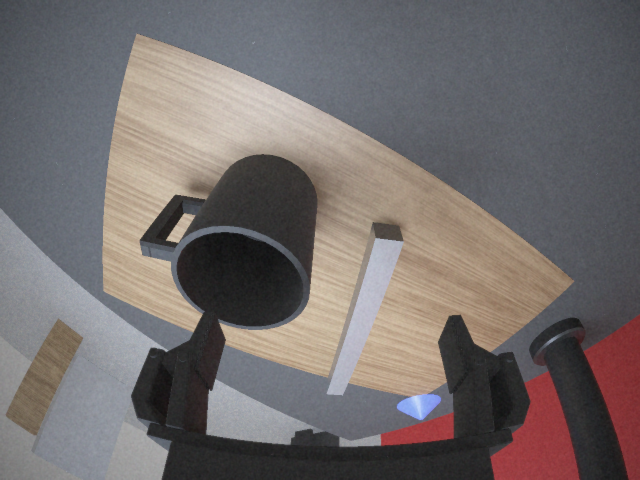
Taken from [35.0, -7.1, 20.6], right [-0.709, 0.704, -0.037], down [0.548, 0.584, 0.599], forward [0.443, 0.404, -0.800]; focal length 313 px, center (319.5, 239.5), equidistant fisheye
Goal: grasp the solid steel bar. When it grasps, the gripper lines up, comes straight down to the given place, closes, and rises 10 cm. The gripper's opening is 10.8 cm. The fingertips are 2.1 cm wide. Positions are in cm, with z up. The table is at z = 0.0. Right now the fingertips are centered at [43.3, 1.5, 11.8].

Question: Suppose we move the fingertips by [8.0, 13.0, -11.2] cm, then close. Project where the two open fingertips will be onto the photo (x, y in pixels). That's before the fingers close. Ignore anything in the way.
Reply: [310, 330] and [411, 329]

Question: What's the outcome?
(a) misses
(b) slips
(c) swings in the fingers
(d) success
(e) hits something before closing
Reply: d
